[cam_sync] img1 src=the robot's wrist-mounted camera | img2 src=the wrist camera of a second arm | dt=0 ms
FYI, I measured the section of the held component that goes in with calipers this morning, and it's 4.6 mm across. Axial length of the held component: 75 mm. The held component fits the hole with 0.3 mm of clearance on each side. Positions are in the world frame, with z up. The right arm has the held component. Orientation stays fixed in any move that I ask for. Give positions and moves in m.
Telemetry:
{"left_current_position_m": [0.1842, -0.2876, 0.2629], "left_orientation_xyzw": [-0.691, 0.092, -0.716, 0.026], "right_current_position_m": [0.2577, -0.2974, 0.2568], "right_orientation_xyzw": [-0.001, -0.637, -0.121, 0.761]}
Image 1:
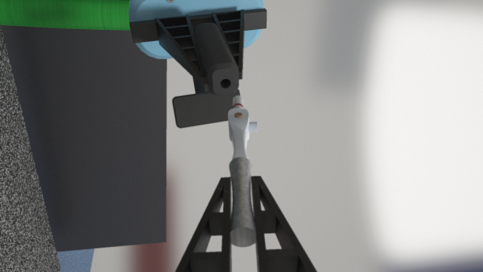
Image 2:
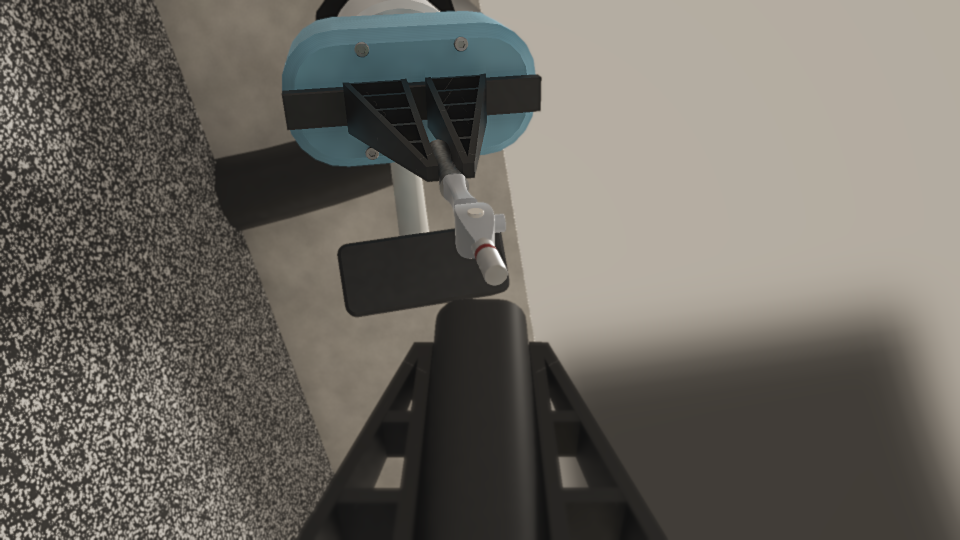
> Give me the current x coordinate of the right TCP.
0.2577 m
